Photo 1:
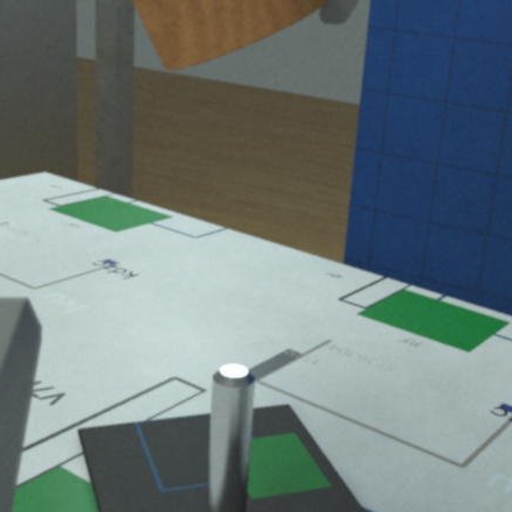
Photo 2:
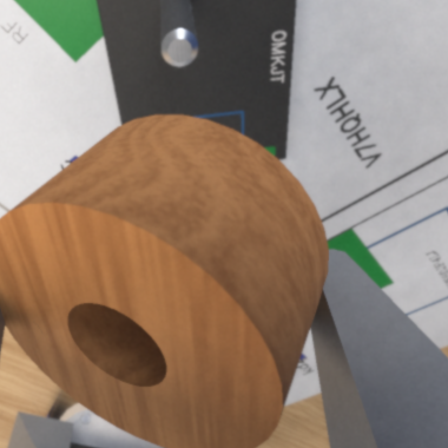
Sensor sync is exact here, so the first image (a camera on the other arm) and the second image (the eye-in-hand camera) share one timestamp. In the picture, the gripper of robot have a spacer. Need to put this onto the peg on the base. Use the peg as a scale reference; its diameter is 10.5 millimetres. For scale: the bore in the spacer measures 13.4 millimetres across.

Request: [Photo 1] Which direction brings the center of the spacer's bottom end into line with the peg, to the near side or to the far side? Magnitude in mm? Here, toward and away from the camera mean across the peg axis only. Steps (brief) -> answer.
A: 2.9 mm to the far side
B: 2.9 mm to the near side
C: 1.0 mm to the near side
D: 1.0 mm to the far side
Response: Photo 1: leading end at (247, 31), peg at (234, 370)
Photo 2: leading end at (192, 239), peg at (179, 50)
Let g be the gap along the axis, d the offset away from photo 1's camera, and s the offset to the right in photo 1
s ≈ -1.4 mm
In photo 1 it looks 72.1 mm out along the axis: 0.89 g + 0.45 d = 72.1
In photo 2 it looks 26.1 mm out along the axis: 0.34 g - 0.89 d + 0.29 s = 26.1
Solving: g = 80.5 mm, d = 1.0 mm
So: C
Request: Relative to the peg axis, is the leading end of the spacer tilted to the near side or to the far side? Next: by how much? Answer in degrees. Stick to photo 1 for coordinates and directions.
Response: Far side, 3 degrees
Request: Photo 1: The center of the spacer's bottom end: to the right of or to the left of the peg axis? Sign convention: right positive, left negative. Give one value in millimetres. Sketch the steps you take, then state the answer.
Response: Leading end at (247, 31), peg at (234, 370)
Gap along the axis ≈ 80.2 mm
Pushed straight on, it lands at (228, 368)
Its miss has a component of 5.8 px left
Scale that way ≈ 4.1 px/mm
Offset = 5.8 / 4.1 = 1.4 mm
So: -1.4
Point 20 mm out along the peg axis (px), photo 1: (238, 295)
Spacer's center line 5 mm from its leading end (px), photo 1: (238, 9)
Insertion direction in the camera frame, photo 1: [-0.09, 0.94, 0.34]
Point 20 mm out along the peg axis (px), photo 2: (182, 80)
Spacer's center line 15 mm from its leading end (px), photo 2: (143, 307)
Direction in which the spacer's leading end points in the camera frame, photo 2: [0.46, -0.57, 0.68]
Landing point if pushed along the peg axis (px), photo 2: (175, 45)
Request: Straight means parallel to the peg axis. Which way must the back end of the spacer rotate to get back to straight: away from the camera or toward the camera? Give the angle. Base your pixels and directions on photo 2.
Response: Away from the camera, 6°
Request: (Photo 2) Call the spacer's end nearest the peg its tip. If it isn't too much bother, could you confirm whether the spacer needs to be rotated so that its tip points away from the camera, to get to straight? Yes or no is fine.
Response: No
